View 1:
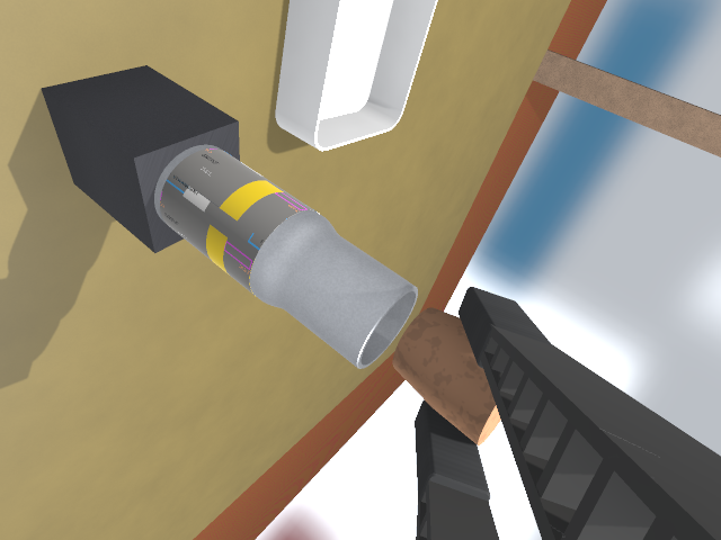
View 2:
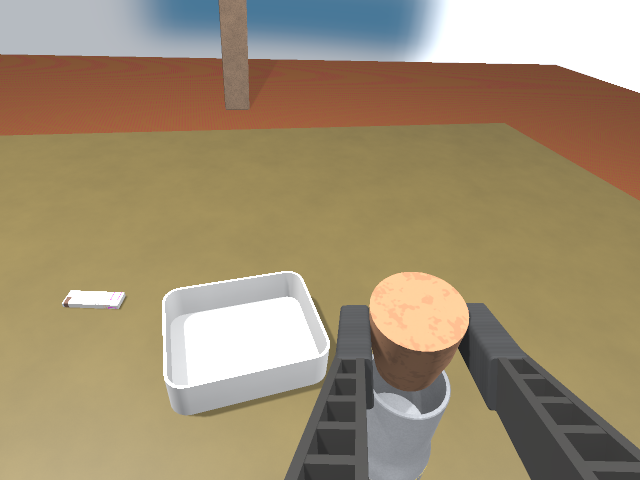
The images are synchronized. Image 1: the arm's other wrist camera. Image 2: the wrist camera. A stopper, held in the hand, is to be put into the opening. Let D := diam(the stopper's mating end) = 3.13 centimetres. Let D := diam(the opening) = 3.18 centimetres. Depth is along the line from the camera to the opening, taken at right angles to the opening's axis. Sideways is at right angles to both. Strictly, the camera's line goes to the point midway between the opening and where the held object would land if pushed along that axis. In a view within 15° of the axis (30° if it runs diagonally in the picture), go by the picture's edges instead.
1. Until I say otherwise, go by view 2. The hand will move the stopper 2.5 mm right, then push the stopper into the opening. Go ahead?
No. Tilt the stopper's rear end 2° right and 9° to the far side, pivoting on its leading end. Then make that move, and guide it straight in.
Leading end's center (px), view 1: [415, 338]
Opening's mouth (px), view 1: [389, 328]
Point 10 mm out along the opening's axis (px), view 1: [412, 345]
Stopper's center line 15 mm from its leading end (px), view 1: [451, 362]
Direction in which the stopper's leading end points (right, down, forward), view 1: [-0.74, -0.44, 0.51]
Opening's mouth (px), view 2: [407, 378]
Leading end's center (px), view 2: [406, 361]
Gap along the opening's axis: 9.6 mm
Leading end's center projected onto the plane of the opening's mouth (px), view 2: [401, 375]
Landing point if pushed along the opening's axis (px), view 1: [393, 322]
